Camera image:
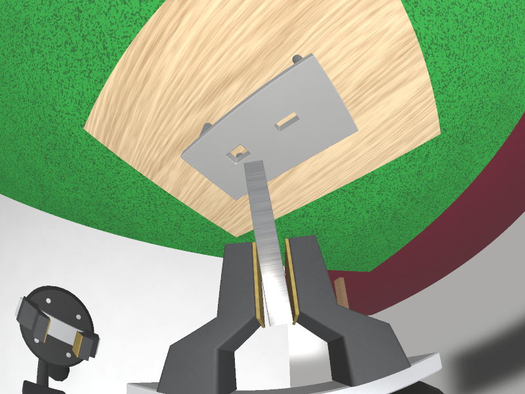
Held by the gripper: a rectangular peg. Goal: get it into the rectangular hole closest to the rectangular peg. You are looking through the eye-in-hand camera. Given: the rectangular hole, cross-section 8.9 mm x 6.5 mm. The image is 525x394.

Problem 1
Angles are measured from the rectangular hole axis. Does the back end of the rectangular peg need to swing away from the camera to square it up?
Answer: No
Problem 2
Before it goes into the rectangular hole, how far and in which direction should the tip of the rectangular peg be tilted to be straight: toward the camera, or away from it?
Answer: 17° away from the camera
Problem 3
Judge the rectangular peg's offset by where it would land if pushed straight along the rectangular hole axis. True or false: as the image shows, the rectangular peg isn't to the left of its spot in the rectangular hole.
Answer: True
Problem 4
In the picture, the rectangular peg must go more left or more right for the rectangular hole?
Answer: More left
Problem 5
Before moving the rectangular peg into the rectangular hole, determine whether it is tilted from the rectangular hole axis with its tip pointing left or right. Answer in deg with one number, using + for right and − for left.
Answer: -11
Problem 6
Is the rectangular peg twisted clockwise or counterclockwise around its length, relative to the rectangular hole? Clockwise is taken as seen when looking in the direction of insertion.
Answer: clockwise
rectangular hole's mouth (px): [238, 154]
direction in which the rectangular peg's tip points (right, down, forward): [-0.16, -0.89, 0.42]
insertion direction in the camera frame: [-0.01, -0.73, 0.68]
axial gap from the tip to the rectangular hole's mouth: 7.2 mm
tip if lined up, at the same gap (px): [236, 164]
